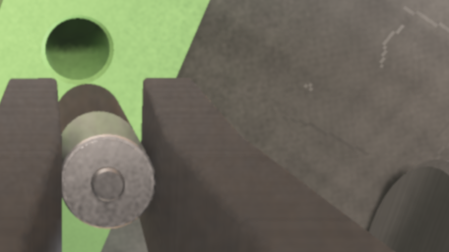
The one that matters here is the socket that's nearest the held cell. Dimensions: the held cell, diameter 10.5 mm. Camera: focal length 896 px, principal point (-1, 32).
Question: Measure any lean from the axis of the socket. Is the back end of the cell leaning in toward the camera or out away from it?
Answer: toward
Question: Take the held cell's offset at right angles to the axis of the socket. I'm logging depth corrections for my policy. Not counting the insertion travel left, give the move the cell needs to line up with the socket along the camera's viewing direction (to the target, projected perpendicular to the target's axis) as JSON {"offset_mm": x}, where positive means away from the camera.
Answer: {"offset_mm": -1.1}
